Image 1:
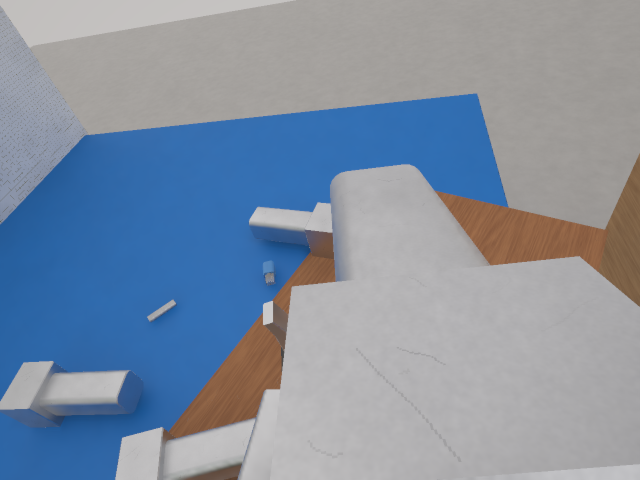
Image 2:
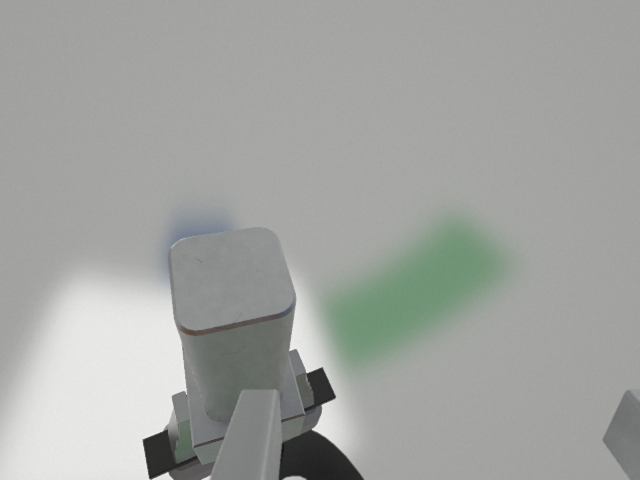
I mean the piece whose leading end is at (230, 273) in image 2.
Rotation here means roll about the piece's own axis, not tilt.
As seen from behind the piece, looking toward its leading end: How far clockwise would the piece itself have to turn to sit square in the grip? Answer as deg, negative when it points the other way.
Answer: 7
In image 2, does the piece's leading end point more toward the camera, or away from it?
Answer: Toward
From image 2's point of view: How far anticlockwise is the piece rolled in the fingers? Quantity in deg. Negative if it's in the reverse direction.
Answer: -7
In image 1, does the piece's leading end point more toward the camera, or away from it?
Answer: Away
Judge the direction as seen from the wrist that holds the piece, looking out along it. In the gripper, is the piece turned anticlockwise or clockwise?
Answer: Anticlockwise
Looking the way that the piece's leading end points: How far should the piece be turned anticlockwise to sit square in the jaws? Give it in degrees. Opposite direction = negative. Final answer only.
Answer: -7
